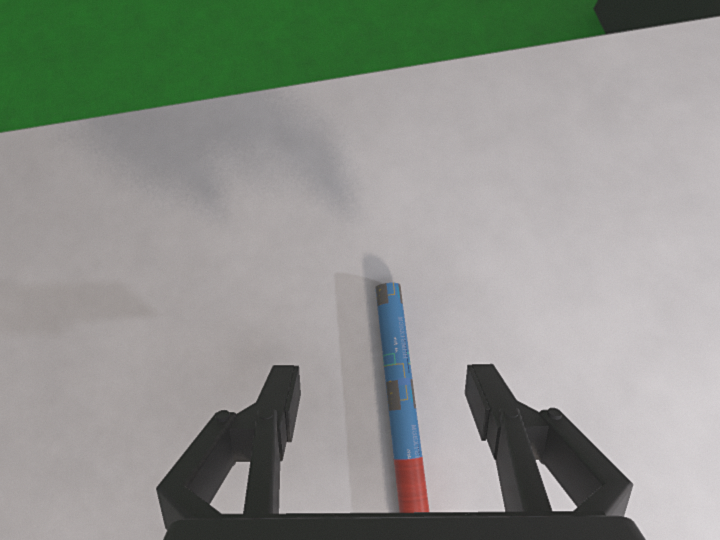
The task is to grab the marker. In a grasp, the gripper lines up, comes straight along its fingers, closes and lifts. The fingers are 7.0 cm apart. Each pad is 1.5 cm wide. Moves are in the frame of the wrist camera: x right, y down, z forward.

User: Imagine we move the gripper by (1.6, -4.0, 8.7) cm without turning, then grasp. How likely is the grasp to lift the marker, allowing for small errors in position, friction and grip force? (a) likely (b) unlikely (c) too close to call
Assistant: c

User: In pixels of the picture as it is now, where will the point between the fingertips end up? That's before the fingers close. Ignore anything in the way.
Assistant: (402, 279)

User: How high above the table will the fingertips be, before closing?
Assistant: 1.3 cm

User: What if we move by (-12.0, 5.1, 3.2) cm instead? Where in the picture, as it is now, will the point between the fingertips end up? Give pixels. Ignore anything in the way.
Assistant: (138, 466)

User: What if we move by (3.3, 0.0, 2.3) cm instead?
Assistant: (450, 367)

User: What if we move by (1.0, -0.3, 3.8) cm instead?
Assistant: (398, 355)

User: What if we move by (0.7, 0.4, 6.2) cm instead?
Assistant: (389, 359)

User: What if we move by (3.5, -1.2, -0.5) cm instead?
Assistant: (468, 352)

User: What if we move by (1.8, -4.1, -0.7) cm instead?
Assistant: (428, 282)

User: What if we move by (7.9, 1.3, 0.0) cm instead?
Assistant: (570, 409)
